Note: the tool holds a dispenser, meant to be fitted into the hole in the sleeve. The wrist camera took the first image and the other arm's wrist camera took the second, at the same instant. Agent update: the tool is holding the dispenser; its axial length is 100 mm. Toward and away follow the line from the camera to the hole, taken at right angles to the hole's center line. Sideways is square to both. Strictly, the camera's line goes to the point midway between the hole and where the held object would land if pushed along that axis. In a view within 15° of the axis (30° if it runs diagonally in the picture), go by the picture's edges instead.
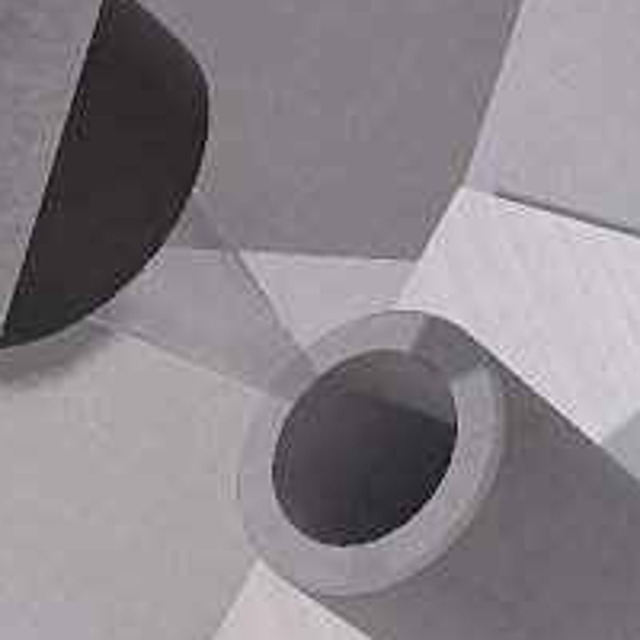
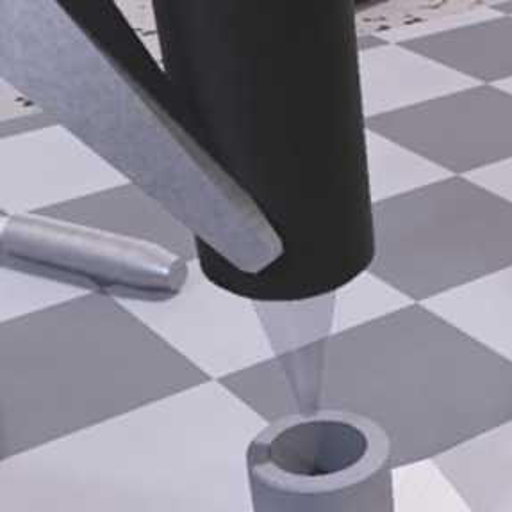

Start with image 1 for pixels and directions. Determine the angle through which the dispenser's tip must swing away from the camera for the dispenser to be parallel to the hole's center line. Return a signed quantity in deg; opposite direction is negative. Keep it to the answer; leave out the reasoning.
3
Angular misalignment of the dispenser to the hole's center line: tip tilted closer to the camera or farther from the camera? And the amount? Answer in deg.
closer, 3°
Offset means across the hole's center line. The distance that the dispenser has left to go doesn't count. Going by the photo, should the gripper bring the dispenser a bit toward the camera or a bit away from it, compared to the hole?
A bit toward the camera, 1.1 mm.
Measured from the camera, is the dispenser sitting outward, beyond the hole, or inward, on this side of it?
Outward
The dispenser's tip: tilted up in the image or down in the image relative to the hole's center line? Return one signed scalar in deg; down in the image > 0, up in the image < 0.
1
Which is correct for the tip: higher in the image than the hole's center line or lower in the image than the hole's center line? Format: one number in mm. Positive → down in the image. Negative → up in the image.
-0.6
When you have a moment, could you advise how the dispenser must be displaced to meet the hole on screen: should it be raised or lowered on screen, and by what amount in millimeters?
Lowered, 0.6 mm
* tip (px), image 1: [300, 384]
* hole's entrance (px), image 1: [362, 446]
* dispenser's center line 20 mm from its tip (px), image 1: [86, 207]
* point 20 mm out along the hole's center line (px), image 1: [165, 293]
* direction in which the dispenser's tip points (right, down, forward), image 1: [0.64, 0.52, 0.56]
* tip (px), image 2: [309, 411]
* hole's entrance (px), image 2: [317, 447]
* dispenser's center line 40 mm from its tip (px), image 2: [268, 107]
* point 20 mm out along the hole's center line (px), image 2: [302, 308]
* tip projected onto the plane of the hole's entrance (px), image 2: [314, 452]
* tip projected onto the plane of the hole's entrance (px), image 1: [357, 428]
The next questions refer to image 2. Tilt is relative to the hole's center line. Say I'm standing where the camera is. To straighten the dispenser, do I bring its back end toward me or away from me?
Away
